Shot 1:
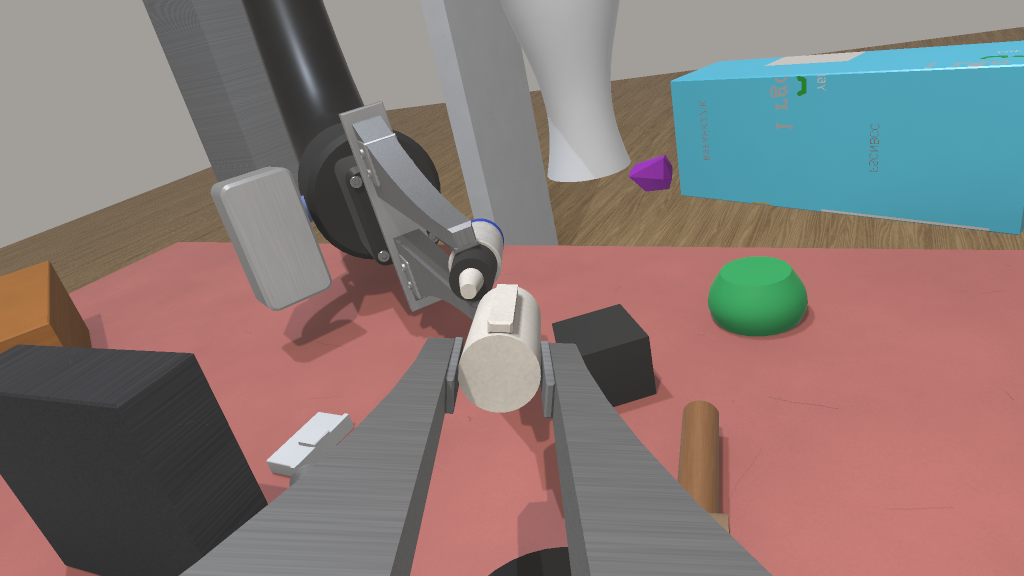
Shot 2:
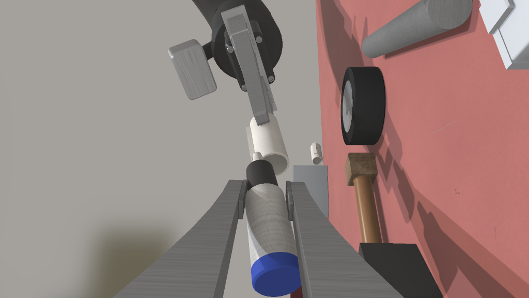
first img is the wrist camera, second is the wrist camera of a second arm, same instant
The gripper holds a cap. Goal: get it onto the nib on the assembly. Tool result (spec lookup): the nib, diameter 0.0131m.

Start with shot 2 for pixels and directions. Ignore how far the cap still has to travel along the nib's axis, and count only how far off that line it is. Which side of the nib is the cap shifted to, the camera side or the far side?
The far side, 9 mm.

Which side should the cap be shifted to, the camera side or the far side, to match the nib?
The camera side, 9 mm.

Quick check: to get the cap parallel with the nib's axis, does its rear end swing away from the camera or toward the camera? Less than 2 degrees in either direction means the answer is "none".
away

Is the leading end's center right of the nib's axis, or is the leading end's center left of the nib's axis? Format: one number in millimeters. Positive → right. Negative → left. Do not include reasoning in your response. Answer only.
+7

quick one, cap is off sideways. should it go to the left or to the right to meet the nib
to the left
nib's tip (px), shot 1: (468, 291)
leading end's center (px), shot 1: (508, 316)
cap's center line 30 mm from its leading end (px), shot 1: (500, 362)
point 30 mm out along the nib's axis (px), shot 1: (458, 332)
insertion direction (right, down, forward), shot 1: [0.00, -0.26, 0.97]
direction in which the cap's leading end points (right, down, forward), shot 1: [0.05, -0.26, 0.97]
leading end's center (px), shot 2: (273, 165)
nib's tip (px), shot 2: (257, 155)
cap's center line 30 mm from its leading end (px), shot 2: (265, 130)
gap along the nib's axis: 2 mm
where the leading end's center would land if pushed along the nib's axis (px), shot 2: (274, 167)
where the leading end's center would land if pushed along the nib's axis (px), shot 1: (508, 313)
